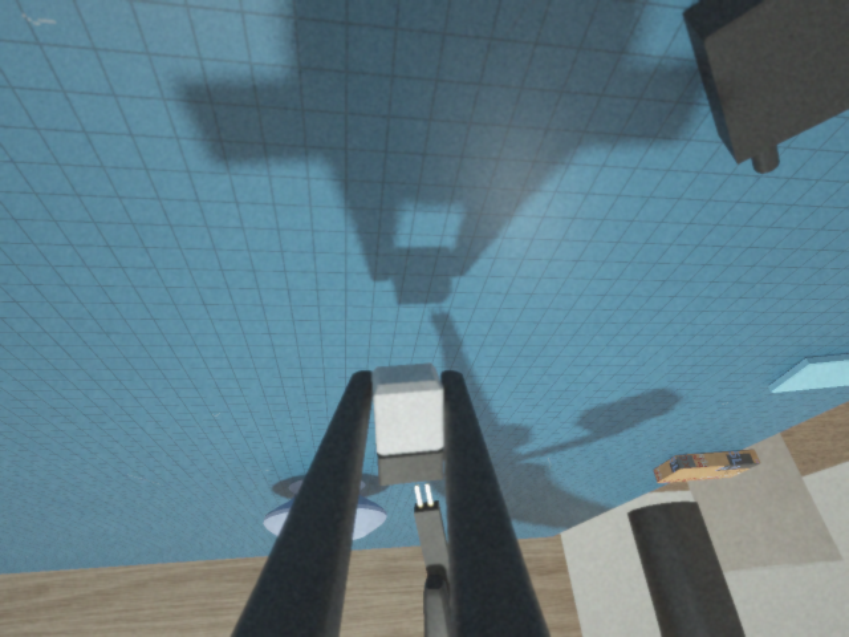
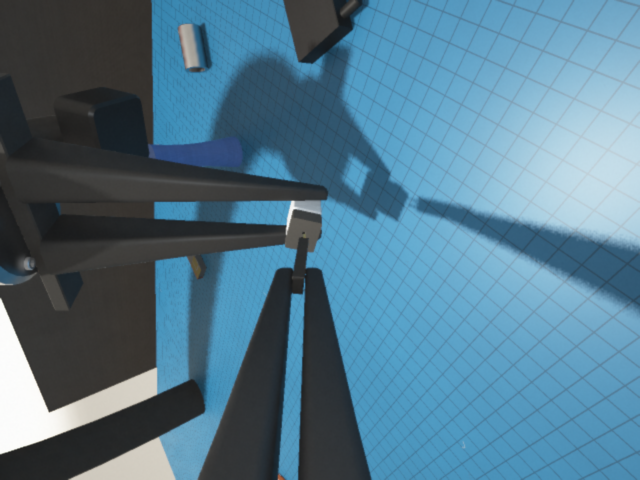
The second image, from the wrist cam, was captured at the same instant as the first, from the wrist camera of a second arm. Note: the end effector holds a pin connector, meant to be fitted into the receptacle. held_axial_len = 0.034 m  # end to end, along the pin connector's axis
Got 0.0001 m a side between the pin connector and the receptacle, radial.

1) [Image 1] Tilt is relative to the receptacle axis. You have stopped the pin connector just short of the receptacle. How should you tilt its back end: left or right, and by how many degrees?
Left, 9°
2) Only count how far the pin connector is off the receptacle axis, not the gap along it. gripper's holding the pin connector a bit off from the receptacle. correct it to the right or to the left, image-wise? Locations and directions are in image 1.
to the left
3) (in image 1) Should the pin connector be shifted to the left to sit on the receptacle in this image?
Yes
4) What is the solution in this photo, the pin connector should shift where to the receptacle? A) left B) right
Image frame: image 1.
A
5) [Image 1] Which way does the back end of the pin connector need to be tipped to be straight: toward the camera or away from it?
The back end needs to be tipped away from the camera.
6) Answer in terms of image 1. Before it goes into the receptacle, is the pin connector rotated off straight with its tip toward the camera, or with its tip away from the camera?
It's rotated with its tip away from the camera.
